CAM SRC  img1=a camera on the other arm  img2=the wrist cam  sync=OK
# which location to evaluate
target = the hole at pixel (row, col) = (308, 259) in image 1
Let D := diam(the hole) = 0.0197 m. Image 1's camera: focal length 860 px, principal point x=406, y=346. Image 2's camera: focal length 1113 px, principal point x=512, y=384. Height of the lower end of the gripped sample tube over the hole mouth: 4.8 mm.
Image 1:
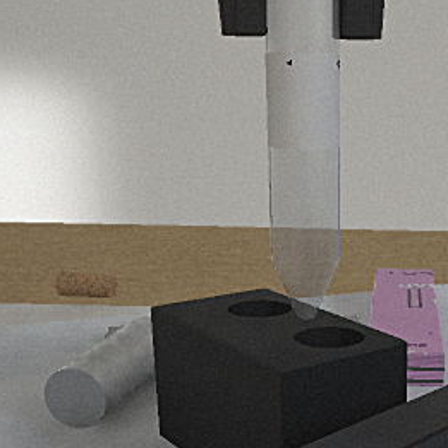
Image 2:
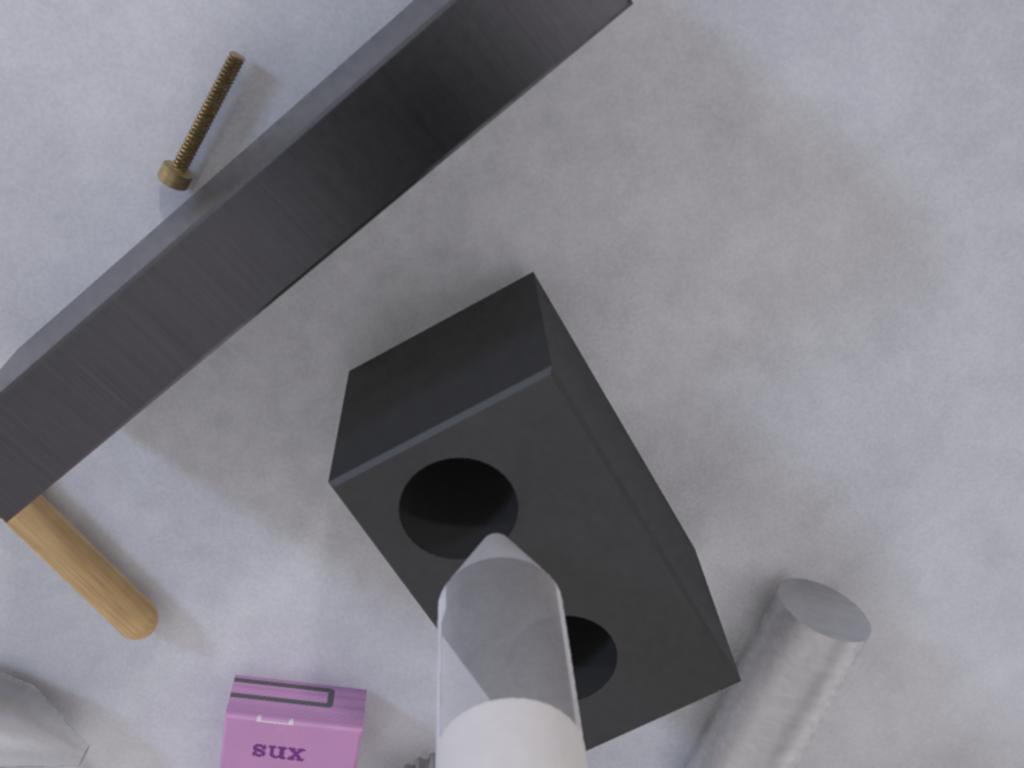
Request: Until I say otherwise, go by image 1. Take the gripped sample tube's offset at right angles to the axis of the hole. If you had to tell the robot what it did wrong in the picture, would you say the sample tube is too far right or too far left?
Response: I'd say it's too far right.

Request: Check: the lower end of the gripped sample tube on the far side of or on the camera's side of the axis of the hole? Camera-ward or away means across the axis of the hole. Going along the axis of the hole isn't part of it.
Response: Camera's side

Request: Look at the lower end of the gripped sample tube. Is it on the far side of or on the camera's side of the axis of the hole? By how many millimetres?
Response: Camera's side, 27 mm

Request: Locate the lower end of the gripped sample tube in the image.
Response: x=306, y=317

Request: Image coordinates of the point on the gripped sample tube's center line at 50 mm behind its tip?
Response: x=303, y=132

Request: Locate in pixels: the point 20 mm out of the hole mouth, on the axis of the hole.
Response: x=257, y=244

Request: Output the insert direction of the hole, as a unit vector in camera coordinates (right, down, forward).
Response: [-0.02, 0.95, 0.31]

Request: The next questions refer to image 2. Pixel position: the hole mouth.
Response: x=562, y=660

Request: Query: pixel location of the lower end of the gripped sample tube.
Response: x=496, y=545

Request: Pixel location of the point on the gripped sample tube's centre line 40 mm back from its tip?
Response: x=508, y=720

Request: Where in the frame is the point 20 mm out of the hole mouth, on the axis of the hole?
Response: x=573, y=742

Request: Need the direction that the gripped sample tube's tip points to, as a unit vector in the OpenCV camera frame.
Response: [-0.05, -0.44, 0.90]

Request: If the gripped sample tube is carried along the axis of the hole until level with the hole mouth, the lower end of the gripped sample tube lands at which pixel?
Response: x=494, y=528

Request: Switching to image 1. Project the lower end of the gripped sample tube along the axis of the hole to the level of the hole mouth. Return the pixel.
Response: x=306, y=333
